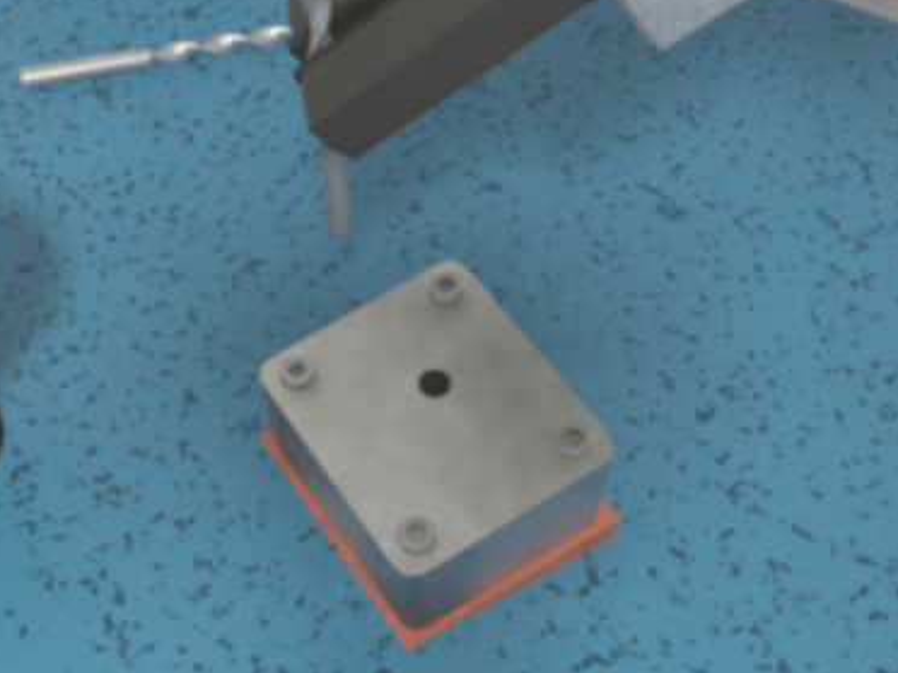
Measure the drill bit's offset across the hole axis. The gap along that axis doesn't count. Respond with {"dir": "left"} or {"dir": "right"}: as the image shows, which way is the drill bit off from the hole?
{"dir": "left"}

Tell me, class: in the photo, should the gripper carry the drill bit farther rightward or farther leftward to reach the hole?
It should carry it farther rightward.

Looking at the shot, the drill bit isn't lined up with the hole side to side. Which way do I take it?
Right

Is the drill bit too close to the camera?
No.

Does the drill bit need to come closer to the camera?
Yes.

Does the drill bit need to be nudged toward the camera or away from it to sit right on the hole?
Toward it
